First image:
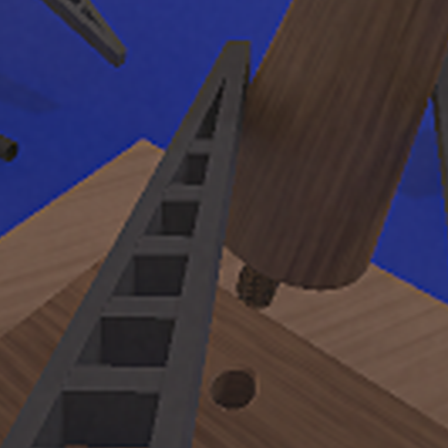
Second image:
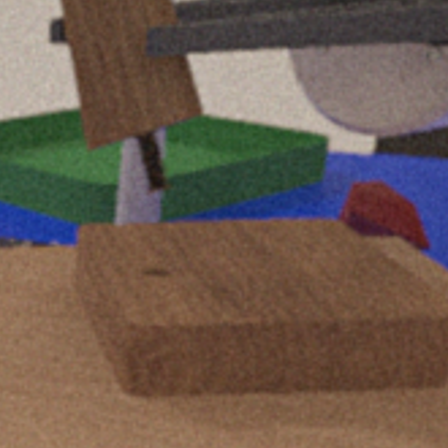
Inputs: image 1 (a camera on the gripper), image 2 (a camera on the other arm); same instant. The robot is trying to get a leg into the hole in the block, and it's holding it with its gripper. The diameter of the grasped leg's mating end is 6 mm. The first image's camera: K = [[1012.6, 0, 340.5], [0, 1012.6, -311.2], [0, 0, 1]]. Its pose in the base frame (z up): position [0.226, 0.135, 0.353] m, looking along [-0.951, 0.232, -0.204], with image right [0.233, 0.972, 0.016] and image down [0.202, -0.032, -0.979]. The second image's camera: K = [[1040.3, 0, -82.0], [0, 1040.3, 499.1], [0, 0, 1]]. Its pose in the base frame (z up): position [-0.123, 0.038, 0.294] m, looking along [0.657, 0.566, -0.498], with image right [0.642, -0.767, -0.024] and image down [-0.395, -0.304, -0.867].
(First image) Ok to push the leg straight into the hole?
No. Tilt the leg's upper end 22° left and 2° toward the camera, pivoting on its bottom. Shift the leg 3.0 mm left and 2.0 mm away from the camera. Then push it straight in.
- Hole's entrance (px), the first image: (233, 386)
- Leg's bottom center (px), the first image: (253, 294)
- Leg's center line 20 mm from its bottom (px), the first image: (303, 177)
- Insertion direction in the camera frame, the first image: [-0.02, 0.98, 0.20]
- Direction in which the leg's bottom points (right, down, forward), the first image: [-0.38, 0.92, 0.12]
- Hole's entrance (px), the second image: (157, 271)
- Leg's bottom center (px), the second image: (159, 190)
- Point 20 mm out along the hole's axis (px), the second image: (165, 185)
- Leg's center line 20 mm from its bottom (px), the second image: (138, 102)
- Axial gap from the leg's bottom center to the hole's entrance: 18.0 mm
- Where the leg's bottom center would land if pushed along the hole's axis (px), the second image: (152, 266)
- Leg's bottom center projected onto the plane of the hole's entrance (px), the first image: (253, 396)
